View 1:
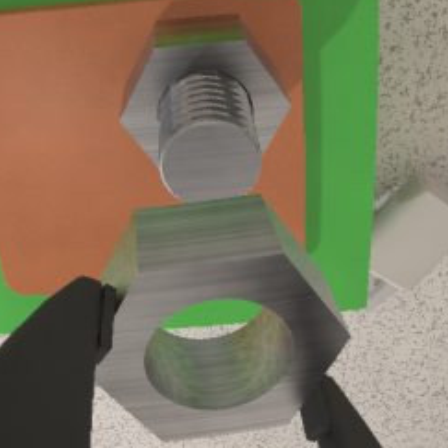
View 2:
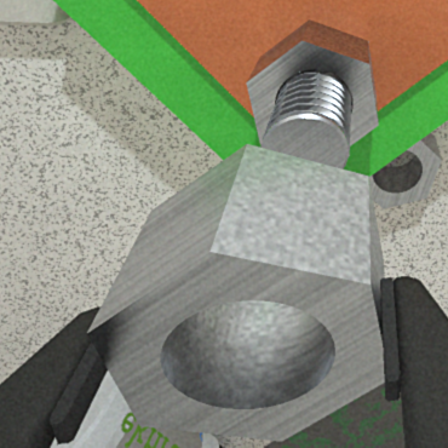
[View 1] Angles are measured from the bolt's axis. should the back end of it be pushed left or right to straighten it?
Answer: left
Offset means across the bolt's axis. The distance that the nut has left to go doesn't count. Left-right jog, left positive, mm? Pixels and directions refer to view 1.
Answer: -3.0 mm
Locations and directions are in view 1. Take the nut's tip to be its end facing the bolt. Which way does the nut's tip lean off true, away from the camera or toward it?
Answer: Away
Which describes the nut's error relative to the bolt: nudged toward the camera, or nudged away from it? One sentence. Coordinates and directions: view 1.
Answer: It's nudged away from the camera.
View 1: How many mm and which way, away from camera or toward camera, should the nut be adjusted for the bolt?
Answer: 5.9 mm toward the camera.
